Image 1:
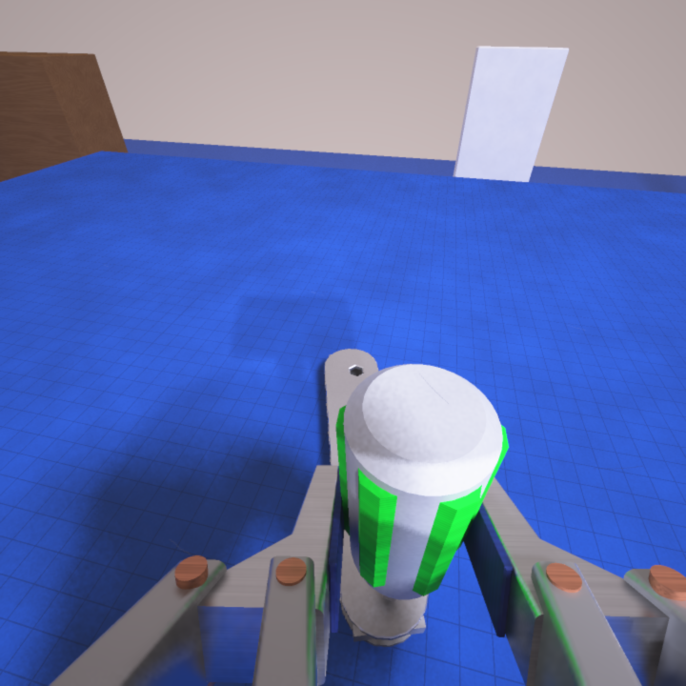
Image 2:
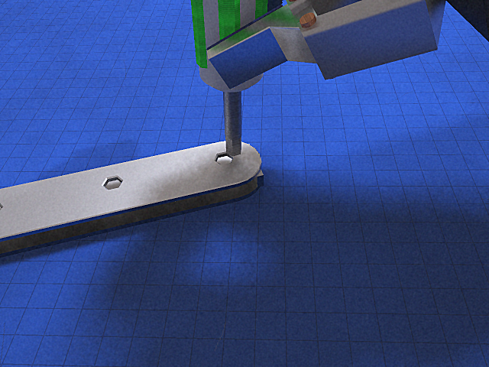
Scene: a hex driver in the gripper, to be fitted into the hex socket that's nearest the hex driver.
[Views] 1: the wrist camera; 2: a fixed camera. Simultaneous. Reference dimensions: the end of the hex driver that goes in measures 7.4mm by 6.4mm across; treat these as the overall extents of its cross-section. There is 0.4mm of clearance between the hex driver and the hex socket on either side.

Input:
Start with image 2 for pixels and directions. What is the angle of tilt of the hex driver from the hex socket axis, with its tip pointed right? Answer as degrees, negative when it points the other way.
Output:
-2.3
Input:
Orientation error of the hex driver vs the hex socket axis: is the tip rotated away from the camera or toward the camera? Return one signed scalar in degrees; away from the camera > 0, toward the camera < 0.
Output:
1.6
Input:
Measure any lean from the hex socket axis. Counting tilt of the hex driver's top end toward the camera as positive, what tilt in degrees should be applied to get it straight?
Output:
-1.6°
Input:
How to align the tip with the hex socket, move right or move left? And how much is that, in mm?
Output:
left, 4.7 mm
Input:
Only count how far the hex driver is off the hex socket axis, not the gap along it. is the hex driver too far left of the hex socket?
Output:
no
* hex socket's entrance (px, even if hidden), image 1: [390, 576]
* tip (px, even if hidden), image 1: [390, 589]
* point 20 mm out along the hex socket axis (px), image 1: [396, 552]
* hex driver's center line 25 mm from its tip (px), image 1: [395, 562]
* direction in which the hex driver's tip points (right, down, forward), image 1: [0.02, 0.75, 0.66]
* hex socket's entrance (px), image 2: [224, 158]
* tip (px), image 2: [233, 151]
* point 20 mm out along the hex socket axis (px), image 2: [220, 122]
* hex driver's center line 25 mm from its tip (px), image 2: [232, 105]
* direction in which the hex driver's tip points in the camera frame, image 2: [0.01, 0.70, 0.71]
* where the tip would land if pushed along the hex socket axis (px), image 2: [234, 157]
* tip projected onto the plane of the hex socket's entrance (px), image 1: [389, 592]
